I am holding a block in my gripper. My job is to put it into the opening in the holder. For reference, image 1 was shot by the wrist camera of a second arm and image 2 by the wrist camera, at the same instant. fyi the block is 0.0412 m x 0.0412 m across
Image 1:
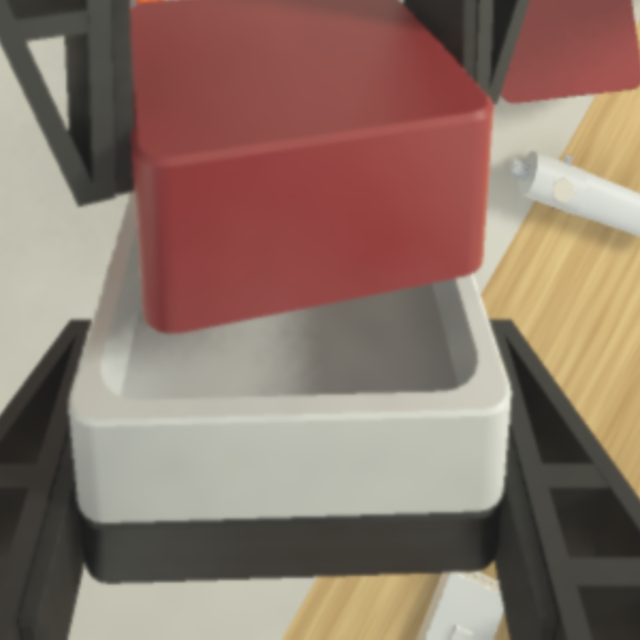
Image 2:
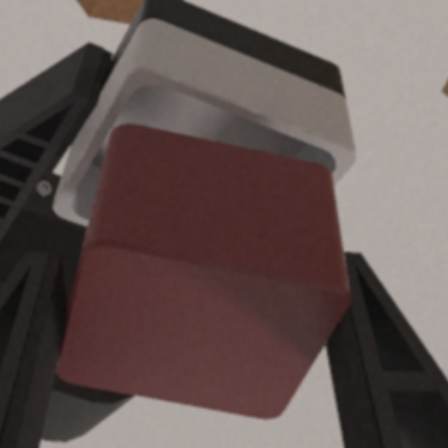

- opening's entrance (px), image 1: [288, 250]
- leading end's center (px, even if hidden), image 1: [288, 192]
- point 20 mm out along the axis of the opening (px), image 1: [287, 121]
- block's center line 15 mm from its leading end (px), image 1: [287, 96]
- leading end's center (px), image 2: [201, 212]
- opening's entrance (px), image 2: [197, 185]
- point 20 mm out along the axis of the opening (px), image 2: [189, 288]
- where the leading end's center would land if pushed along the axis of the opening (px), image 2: [203, 178]
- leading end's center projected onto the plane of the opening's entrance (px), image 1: [288, 237]
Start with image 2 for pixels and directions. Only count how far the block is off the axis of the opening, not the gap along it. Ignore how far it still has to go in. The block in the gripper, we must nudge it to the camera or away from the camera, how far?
Away from the camera, 2.3 mm.
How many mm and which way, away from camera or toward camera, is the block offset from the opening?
2.3 mm toward the camera.
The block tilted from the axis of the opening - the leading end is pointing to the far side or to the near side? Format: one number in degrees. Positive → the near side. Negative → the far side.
0
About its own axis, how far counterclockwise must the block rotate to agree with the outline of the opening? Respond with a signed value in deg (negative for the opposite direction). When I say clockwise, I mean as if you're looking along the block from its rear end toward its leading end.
-12
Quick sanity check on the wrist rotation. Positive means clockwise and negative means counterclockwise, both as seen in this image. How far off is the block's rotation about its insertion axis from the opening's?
-12°
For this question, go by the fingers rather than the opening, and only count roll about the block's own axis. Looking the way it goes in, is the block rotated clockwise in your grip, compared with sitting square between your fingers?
Yes
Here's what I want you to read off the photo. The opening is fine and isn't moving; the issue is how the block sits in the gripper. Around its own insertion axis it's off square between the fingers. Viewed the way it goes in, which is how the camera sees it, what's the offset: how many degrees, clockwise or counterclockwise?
13 degrees clockwise
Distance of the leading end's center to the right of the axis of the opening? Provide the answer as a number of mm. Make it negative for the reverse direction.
+1.0
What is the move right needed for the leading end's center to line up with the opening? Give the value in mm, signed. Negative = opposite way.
-1.0
